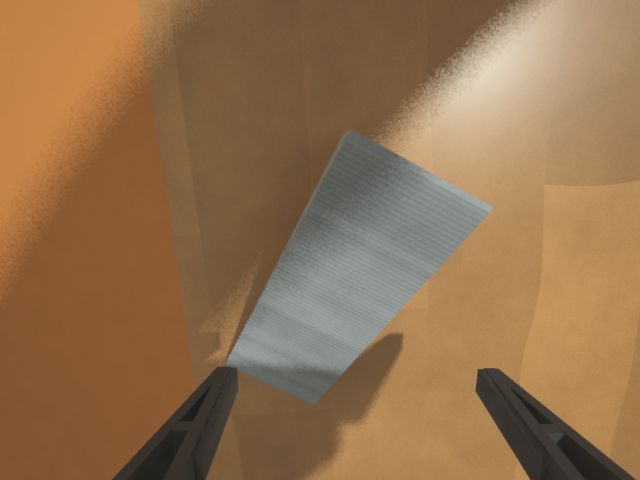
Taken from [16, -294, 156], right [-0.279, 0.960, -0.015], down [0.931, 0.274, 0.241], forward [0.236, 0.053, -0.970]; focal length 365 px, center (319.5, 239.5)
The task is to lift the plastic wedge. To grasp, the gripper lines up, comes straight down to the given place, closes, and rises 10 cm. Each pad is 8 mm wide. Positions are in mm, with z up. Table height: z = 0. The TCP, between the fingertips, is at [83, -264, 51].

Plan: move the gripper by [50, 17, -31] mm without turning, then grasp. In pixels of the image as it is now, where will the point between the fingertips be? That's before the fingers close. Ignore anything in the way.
[354, 441]

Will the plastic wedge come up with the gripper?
No
